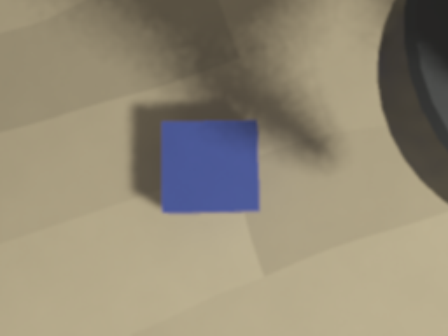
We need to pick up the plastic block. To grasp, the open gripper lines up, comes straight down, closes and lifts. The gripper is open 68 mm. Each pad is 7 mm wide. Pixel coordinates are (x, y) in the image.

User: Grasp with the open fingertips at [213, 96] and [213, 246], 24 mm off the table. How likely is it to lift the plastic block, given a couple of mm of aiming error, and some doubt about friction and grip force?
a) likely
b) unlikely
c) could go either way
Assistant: a
